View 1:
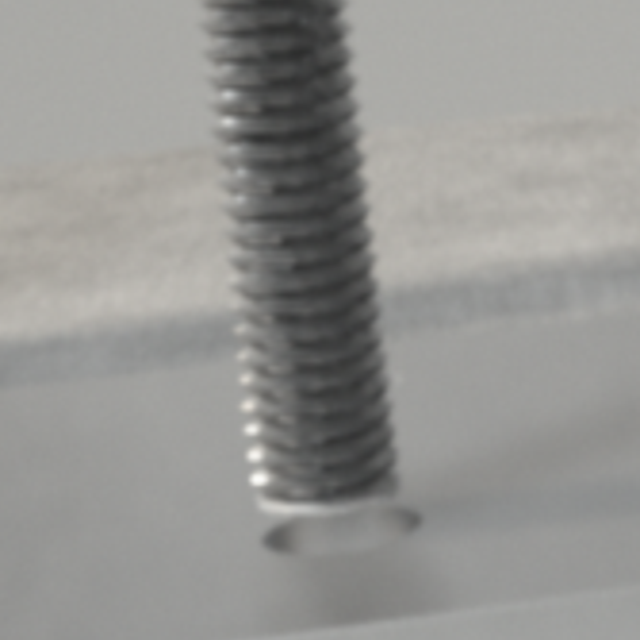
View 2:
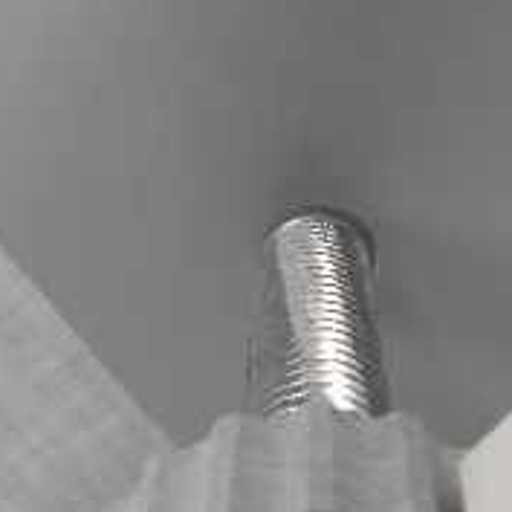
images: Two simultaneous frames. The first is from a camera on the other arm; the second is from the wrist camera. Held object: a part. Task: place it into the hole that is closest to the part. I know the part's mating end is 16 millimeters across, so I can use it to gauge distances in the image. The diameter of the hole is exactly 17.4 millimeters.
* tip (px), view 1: [329, 497]
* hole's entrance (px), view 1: [342, 529]
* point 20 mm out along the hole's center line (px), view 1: [316, 352]
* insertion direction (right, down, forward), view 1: [0.07, 0.95, 0.29]
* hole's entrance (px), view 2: [318, 264]
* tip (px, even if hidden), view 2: [314, 267]
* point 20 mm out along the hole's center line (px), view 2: [319, 311]
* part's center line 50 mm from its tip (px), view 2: [316, 433]
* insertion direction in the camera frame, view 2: [0.00, -0.46, 0.89]
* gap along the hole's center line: 0.004 m
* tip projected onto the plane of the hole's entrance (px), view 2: [314, 259]
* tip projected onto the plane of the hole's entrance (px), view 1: [334, 530]
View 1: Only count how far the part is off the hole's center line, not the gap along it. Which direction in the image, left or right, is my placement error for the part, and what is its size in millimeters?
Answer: Left, 1 mm
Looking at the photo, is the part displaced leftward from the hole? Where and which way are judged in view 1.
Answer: Yes
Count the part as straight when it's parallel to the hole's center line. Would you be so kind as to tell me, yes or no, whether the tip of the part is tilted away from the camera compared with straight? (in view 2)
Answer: No
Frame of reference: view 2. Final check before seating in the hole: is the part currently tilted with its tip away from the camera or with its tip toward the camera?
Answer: It is tilted with its tip 2° toward the camera.
